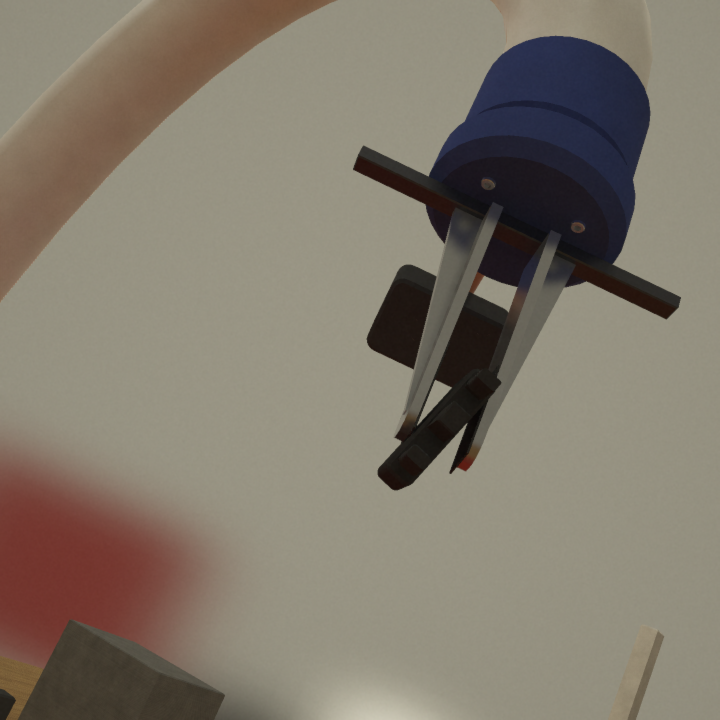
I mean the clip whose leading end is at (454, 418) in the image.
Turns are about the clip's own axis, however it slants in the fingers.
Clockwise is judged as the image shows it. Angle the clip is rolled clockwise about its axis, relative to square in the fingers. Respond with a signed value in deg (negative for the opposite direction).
18
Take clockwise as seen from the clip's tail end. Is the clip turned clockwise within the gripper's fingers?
no
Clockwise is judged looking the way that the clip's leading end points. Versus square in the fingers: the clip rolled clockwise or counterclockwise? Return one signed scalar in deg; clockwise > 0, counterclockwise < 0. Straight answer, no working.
-18
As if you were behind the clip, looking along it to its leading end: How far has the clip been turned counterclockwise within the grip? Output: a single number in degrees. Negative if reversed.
18
